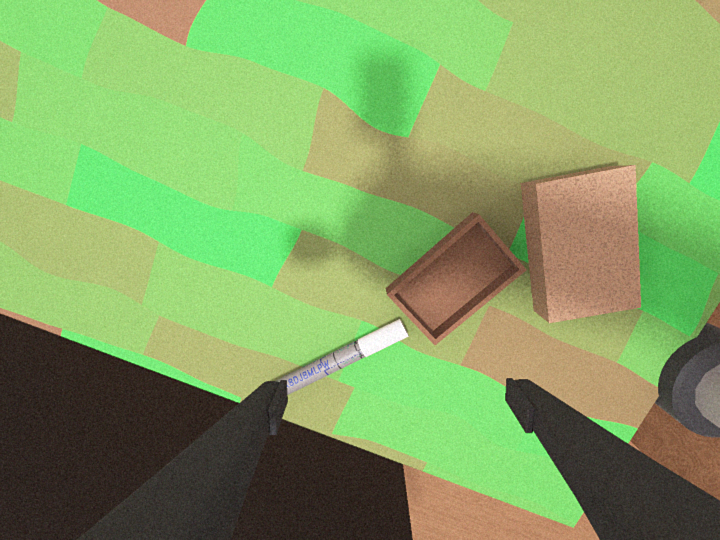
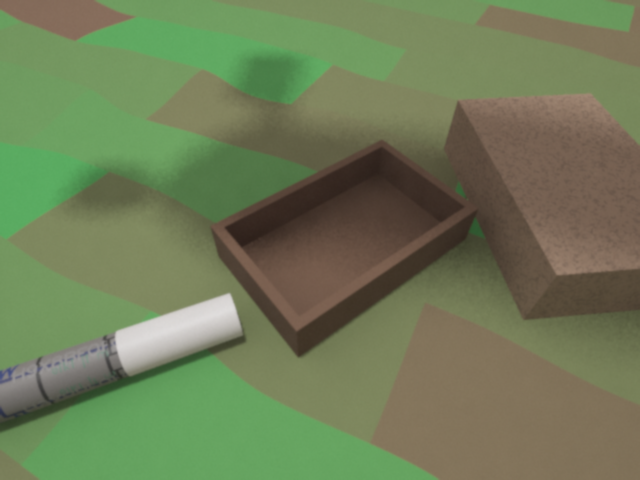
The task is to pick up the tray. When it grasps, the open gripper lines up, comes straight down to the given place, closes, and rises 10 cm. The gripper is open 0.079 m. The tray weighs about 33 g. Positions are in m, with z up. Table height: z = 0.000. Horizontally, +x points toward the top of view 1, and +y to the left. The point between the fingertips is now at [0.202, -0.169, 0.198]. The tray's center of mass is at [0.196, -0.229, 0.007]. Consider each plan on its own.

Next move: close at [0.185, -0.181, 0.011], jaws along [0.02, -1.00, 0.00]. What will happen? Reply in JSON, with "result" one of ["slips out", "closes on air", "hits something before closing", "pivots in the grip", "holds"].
{"result": "holds"}

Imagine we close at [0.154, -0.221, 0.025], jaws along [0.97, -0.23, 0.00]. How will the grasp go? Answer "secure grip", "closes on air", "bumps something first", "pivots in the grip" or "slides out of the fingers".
closes on air

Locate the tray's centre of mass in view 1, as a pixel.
[452, 278]

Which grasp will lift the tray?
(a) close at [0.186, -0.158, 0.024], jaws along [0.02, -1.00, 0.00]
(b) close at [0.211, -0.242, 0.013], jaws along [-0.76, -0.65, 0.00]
(b)

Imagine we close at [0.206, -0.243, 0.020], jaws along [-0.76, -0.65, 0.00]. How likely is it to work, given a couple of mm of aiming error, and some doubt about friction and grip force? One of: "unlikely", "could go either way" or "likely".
could go either way

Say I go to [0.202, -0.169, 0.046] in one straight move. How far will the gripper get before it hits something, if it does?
All the way

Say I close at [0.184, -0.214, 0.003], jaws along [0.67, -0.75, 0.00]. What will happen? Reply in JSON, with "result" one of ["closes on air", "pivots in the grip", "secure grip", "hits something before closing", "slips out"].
{"result": "hits something before closing"}
